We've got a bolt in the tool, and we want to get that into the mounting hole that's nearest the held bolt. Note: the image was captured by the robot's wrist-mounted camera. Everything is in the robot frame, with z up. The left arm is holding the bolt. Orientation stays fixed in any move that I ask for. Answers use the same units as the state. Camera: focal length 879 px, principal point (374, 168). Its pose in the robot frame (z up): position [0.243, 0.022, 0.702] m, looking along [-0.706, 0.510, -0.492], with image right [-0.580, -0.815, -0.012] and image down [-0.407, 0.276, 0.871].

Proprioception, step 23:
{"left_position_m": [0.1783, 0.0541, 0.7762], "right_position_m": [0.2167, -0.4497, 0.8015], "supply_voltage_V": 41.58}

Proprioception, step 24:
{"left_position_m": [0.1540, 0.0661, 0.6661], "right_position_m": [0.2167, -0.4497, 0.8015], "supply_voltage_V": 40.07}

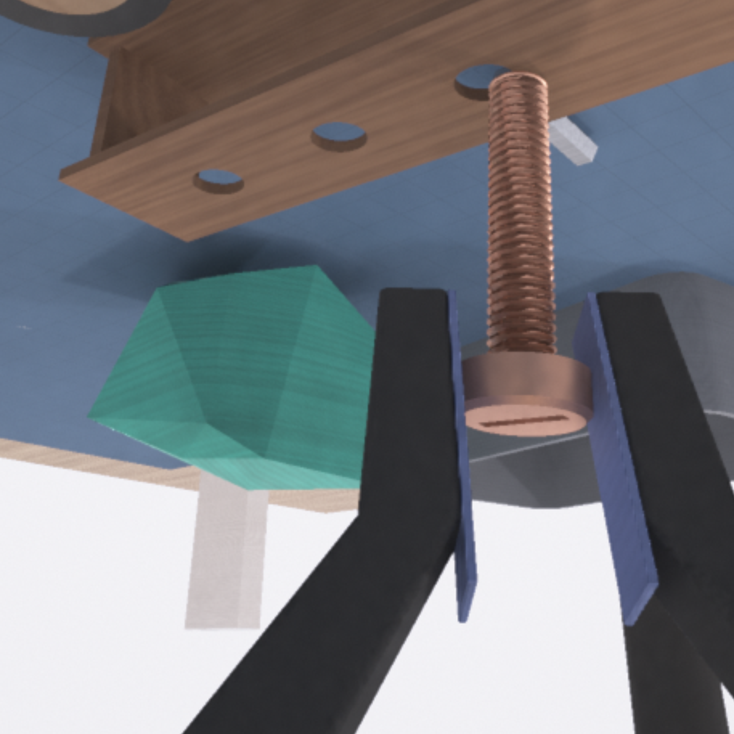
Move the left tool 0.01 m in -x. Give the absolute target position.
[0.1440, 0.0661, 0.6661]
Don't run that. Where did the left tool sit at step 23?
[0.1783, 0.0541, 0.7762]
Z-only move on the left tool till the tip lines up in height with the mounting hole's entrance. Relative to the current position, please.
[0.0000, 0.0000, -0.0004]
